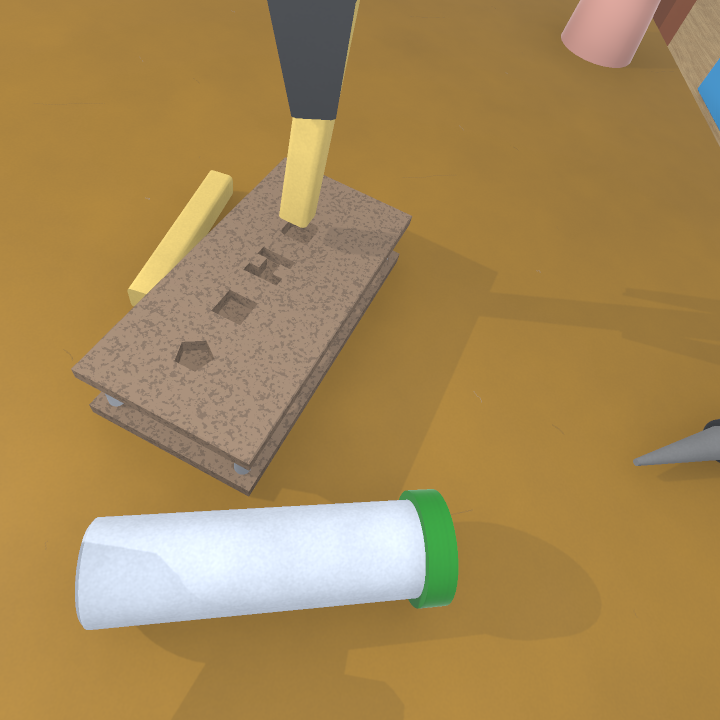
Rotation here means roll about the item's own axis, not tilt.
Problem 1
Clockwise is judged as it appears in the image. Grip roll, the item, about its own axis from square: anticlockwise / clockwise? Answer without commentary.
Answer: clockwise
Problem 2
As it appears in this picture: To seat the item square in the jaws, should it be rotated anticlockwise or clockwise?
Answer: anticlockwise
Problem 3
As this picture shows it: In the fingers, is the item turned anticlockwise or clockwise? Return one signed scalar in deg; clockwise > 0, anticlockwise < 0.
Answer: 25
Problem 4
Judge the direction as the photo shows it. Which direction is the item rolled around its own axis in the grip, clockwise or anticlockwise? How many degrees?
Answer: 25° clockwise
